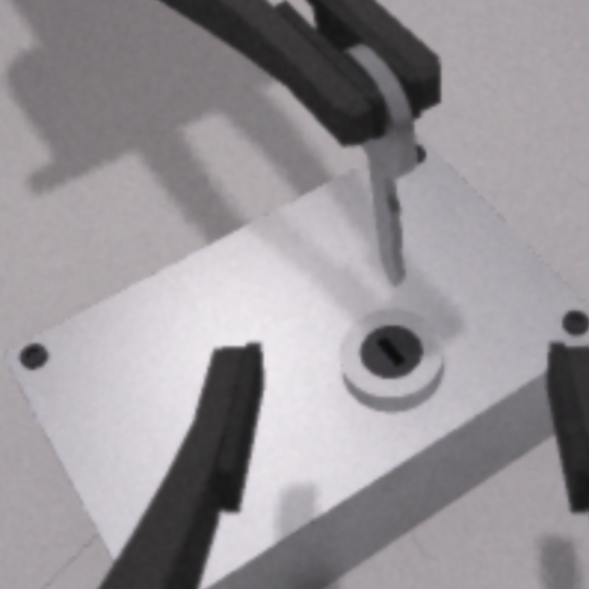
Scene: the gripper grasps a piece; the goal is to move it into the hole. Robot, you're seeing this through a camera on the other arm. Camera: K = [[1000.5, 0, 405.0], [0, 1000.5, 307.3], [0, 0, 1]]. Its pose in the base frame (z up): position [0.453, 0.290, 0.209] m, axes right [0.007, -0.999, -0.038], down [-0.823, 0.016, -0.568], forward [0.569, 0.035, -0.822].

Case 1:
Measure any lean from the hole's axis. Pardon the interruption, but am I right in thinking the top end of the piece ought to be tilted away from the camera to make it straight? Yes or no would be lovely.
No
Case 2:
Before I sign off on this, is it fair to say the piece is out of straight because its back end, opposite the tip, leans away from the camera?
Yes
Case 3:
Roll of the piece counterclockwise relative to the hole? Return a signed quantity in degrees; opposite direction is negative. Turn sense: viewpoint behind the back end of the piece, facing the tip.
-5
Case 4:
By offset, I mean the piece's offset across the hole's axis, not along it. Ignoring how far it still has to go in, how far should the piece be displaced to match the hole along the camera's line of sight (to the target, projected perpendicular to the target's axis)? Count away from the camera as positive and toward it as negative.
+2 mm
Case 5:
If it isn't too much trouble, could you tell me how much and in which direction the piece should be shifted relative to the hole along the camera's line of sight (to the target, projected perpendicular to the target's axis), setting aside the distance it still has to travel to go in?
2 mm away from the camera
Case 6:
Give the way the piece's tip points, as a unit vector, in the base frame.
[-0.09, -0.03, -1.00]
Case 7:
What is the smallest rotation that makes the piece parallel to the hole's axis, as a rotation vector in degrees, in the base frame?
[2, -5, 0]
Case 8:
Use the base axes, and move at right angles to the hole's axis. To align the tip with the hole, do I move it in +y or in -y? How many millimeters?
2 mm +y
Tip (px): (395, 281)
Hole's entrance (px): (391, 351)
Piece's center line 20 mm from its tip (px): (386, 199)
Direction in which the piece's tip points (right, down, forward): [0.07, 0.64, 0.77]
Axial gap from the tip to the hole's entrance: 27 mm
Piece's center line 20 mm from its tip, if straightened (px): (389, 207)
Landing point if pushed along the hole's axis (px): (401, 360)
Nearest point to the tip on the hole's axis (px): (384, 272)
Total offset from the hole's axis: 3 mm
